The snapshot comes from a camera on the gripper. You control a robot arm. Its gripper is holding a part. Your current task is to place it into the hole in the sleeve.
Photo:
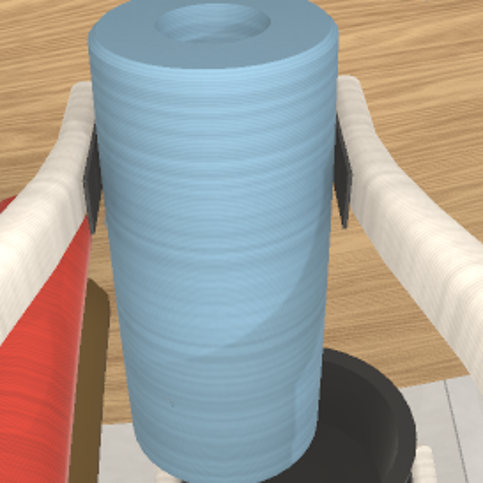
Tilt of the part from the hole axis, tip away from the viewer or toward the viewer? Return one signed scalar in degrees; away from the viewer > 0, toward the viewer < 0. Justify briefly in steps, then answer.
If it were straight, the part would be seen about 35° from end-on
It's seen about 41° from end-on
Its tail end leans 41 - 35 = 6° away from the viewer, so its tip points toward the viewer
So: -6
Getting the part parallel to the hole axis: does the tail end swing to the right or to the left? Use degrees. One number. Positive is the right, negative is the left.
1
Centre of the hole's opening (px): (299, 432)
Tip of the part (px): (224, 415)
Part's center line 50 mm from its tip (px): (219, 219)
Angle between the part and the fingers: 97 degrees
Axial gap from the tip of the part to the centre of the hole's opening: 6.1 mm
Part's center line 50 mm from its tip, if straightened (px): (221, 241)
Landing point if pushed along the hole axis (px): (225, 431)
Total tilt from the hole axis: 7 degrees
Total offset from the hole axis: 15.7 mm
